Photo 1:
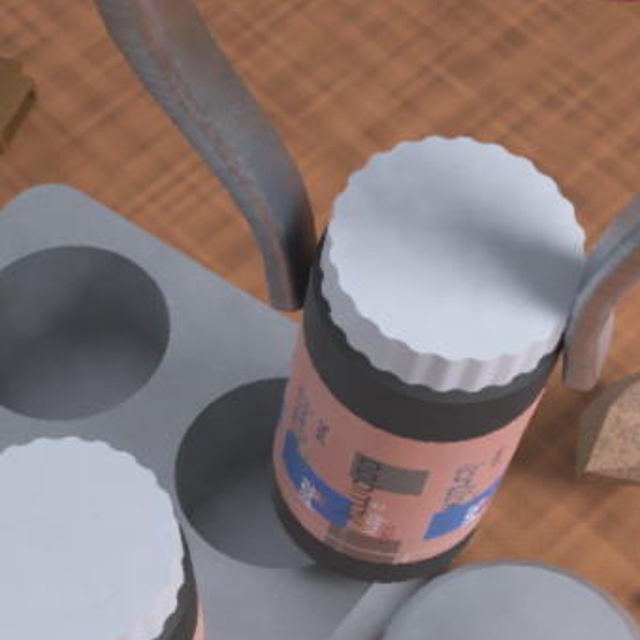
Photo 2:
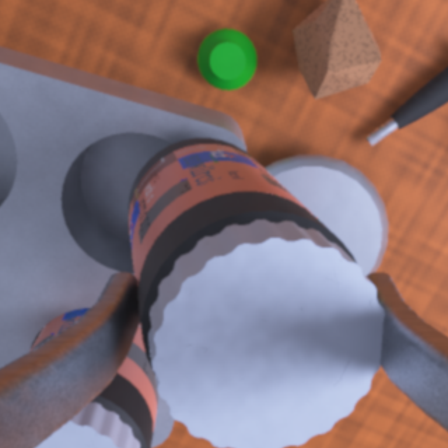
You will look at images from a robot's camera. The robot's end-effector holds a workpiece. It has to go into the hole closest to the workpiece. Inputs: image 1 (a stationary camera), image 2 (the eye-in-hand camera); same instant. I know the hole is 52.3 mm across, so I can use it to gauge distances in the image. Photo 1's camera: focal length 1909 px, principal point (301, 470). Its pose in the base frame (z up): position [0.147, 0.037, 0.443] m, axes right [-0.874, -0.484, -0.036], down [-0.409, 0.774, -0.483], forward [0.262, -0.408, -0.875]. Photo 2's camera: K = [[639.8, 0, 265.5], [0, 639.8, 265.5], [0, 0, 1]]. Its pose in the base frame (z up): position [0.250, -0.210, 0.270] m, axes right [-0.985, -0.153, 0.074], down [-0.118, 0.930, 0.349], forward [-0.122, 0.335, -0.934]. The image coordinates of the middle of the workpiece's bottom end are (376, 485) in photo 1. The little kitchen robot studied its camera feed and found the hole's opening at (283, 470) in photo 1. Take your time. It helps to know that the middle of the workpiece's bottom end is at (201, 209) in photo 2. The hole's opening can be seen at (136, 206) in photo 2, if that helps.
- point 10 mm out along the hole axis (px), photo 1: (281, 449)
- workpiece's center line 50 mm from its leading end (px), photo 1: (410, 385)
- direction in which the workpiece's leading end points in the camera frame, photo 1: [-0.11, 0.42, 0.90]
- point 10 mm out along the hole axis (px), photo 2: (132, 213)
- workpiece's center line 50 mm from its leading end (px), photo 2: (226, 258)
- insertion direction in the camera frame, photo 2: [-0.07, -0.35, 0.93]
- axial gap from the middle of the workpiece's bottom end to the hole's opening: 6.6 mm
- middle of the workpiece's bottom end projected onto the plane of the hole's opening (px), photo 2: (201, 204)
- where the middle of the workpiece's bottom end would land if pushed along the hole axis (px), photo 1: (376, 498)
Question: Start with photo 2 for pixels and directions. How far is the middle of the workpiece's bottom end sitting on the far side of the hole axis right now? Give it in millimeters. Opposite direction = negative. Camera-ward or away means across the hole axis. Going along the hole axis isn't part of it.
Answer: -6.9
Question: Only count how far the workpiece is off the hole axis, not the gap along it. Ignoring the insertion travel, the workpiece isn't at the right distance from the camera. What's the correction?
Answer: Move it farther from the camera.
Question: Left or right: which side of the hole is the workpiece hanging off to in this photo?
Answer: right
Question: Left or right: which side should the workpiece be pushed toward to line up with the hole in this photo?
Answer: left
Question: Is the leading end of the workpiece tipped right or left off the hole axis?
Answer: left
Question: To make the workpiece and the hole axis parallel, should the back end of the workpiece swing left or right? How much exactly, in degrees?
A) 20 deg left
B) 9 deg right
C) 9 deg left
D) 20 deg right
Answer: C
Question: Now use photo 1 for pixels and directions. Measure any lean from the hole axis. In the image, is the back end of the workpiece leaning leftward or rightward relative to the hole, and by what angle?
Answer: Rightward, 8°
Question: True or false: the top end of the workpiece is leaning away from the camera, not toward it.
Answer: False
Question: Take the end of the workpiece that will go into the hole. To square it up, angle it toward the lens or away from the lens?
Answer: Toward the lens
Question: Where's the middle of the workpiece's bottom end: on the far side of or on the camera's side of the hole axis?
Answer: camera's side
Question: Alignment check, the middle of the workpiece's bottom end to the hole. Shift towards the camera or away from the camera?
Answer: away
